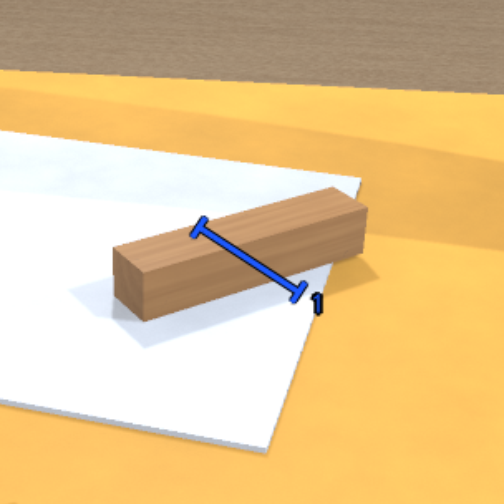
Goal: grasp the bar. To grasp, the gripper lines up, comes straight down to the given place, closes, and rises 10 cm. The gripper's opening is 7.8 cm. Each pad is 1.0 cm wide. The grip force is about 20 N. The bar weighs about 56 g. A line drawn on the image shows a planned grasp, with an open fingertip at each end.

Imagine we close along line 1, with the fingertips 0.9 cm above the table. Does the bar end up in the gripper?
Yes.
